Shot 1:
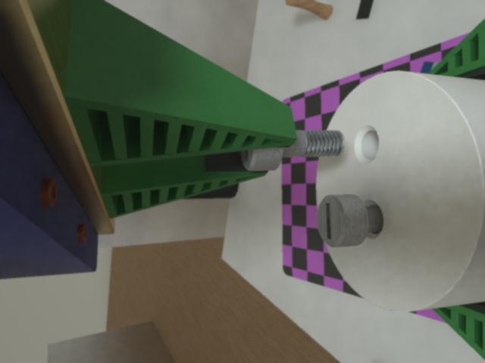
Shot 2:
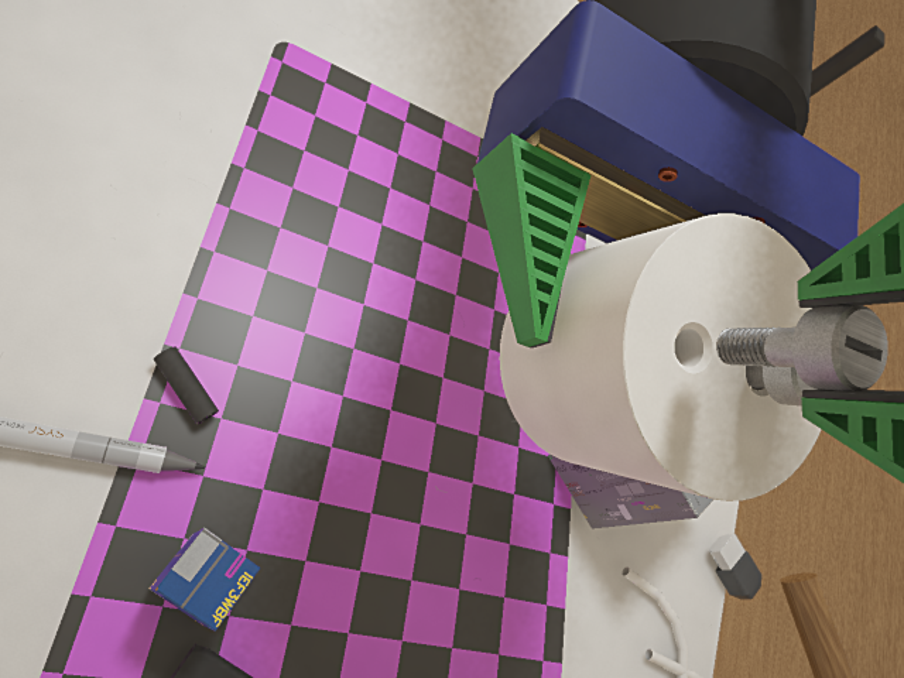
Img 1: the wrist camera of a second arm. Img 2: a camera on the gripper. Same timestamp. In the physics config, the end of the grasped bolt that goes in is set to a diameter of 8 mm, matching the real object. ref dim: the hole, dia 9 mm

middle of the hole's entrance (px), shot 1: (366, 144)
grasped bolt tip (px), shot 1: (337, 143)
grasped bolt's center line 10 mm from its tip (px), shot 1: (307, 143)
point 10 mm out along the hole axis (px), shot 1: (337, 143)
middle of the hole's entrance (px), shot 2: (693, 347)
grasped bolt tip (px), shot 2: (728, 346)
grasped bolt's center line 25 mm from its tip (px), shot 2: (844, 348)
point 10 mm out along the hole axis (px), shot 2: (729, 346)
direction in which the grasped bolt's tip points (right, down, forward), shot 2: [-0.42, 0.00, 0.91]
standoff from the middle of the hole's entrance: 10 mm
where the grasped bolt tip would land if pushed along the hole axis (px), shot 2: (693, 347)
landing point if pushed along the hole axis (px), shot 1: (366, 144)
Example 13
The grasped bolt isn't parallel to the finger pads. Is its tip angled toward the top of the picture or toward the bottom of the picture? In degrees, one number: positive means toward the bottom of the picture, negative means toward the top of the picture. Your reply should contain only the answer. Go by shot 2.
-2
